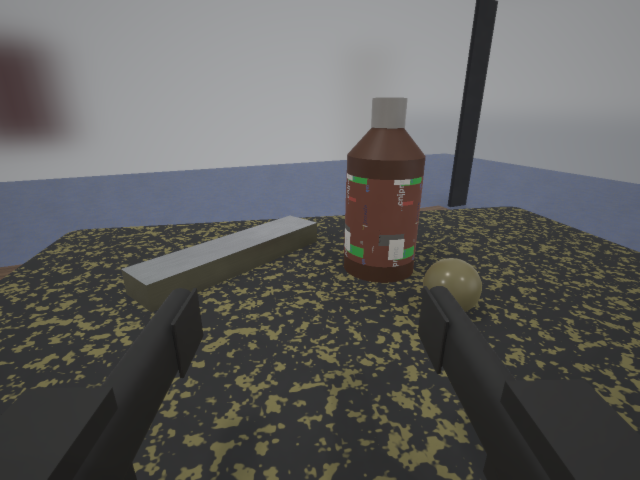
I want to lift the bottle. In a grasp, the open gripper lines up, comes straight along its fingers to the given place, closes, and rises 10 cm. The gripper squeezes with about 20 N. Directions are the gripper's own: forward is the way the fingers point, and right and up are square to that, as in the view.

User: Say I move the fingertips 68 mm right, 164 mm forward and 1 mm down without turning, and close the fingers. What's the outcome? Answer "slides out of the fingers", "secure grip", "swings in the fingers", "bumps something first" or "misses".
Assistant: secure grip

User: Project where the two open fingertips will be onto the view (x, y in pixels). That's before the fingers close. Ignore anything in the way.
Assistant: (334, 208) and (441, 208)

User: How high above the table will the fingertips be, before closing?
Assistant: 60 mm
